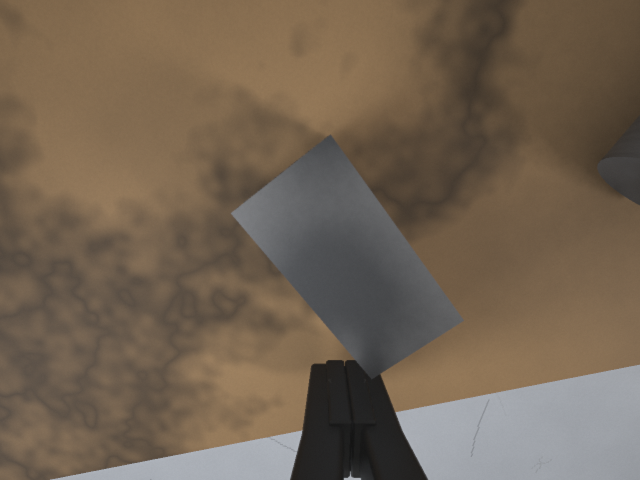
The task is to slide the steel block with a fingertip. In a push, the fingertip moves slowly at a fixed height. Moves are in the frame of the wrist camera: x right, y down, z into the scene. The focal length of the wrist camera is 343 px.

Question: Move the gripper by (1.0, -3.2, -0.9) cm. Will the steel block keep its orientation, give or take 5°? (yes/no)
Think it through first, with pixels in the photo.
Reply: The push goes from (343, 383) to (377, 291).
In the photo, it goes mostly up.
The center of mass is at (348, 253). Projected to the push's height, it's at (347, 249).
The push's line passes right of the center of mass.
Pushing up, right of the center of mass, turns it counterclockwise.
Answer: no
